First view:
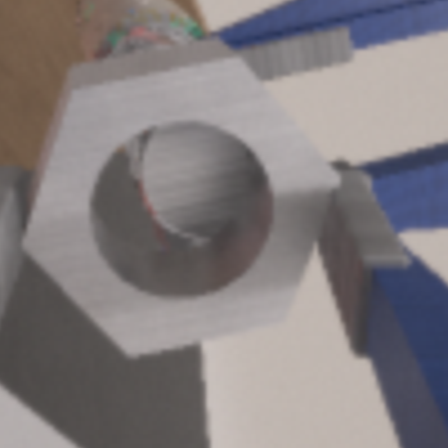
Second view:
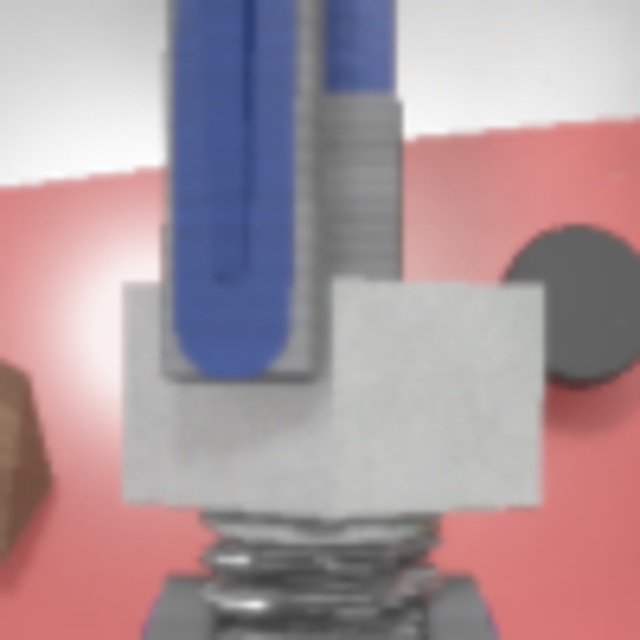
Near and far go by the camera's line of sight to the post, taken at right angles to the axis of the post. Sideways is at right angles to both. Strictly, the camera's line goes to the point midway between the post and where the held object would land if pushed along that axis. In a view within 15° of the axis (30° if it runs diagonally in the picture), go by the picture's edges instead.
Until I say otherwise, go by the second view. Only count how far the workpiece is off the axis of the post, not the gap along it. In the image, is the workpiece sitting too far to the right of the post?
Yes
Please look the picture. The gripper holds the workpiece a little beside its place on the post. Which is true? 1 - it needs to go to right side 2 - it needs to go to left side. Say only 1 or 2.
2
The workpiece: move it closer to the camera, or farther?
Closer
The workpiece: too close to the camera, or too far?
Too far
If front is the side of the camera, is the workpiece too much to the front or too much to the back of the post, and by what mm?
Too much to the back, 6.9 mm.
